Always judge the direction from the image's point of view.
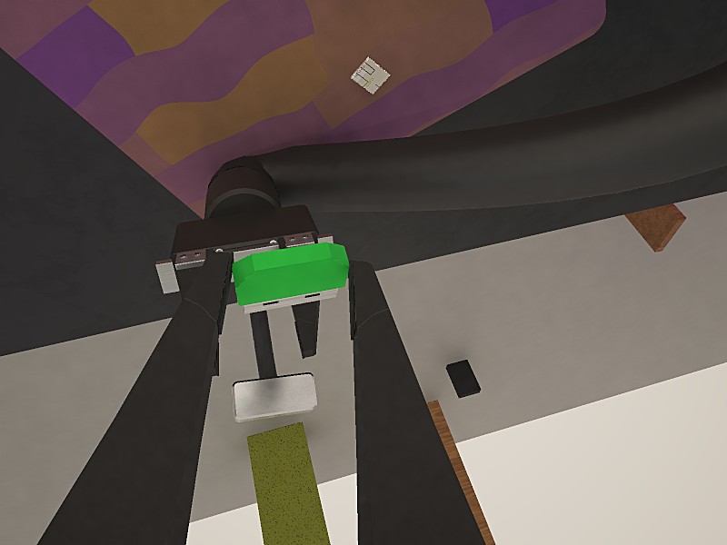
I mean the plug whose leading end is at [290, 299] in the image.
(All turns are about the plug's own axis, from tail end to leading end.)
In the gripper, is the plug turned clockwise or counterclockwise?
Counterclockwise
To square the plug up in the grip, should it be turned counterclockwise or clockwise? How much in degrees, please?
Clockwise, 15°
